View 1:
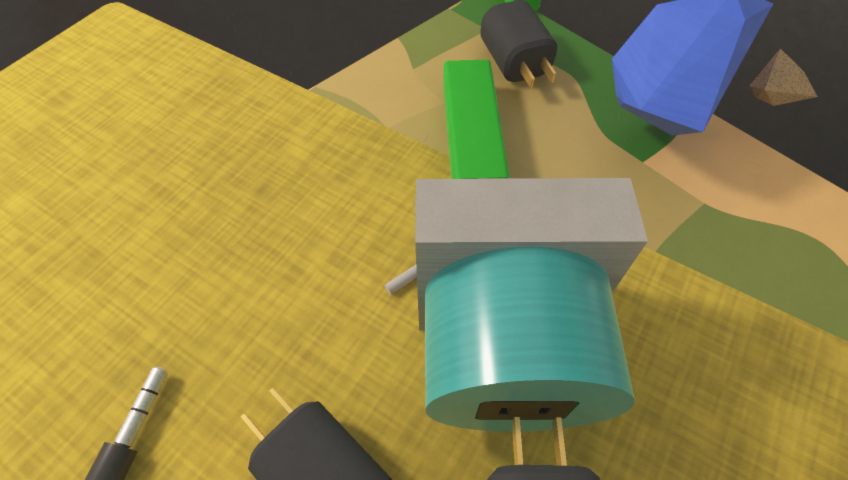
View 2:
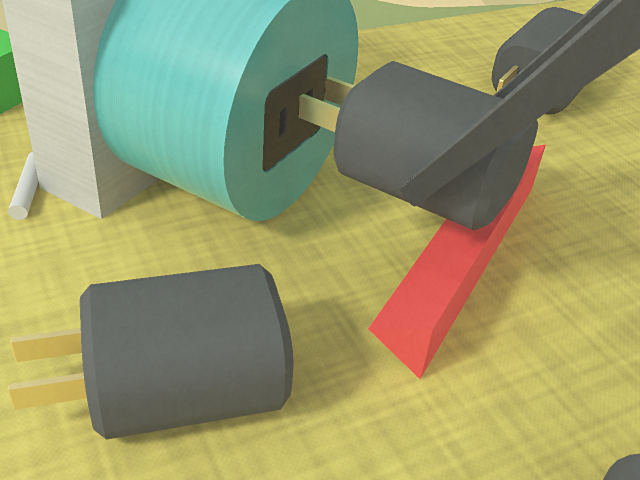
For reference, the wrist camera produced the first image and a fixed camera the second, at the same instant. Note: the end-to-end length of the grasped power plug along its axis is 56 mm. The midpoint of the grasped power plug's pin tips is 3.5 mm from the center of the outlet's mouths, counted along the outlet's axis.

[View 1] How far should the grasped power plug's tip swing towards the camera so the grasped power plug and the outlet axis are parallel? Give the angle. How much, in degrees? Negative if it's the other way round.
0
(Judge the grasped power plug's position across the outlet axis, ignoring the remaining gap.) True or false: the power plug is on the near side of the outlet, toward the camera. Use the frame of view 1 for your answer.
True
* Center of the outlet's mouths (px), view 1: [524, 411]
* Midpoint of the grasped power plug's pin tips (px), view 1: [535, 418]
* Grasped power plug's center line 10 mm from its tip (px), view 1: [539, 452]
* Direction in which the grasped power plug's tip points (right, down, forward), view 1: [0.02, -0.85, 0.53]
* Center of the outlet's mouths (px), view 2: [296, 112]
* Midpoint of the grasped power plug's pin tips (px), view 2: [313, 96]
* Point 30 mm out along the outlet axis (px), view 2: [395, 151]
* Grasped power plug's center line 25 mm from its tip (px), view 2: [395, 128]
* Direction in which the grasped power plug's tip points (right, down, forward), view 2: [-0.84, -0.39, 0.38]
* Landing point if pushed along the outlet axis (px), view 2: [302, 92]
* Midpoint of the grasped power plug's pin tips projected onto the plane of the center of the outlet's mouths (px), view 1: [534, 406]
